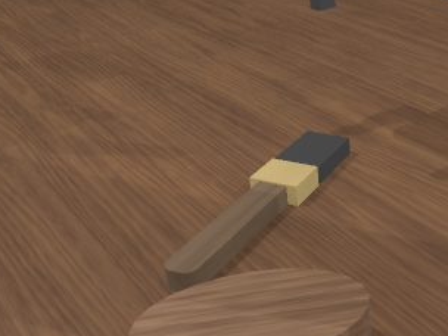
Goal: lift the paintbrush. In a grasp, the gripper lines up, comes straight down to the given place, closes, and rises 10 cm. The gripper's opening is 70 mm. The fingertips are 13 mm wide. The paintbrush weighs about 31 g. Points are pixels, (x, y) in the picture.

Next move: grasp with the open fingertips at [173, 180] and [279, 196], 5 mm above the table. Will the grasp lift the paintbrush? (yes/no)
no
